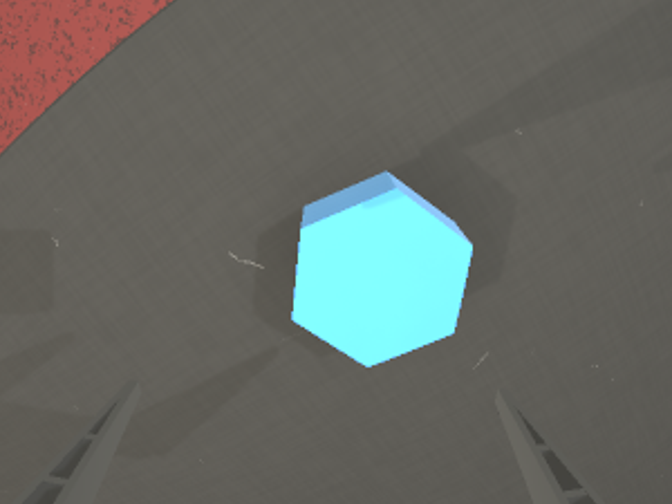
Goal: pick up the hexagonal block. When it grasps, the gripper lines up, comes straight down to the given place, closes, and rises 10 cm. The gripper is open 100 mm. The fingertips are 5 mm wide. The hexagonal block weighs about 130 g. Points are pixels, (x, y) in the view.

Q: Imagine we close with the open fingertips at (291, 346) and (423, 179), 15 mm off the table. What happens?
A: It's held firmly, and lifts cleanly.
